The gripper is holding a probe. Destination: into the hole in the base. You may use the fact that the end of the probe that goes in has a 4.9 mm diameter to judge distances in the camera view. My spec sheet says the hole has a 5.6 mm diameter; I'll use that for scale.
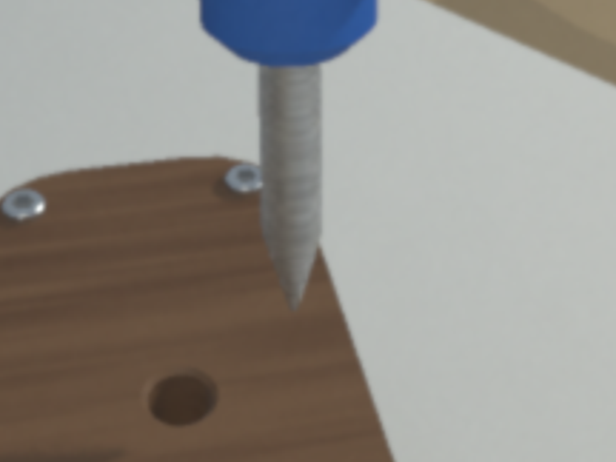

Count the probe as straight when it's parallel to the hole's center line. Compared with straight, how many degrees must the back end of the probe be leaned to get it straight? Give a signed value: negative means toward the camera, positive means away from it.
-11.9°

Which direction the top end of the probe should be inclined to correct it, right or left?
It should be inclined to the right.

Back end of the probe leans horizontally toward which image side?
Left

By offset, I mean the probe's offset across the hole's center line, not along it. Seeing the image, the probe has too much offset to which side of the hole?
The right

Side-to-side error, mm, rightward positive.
9.3 mm

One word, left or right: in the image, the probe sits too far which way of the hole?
right
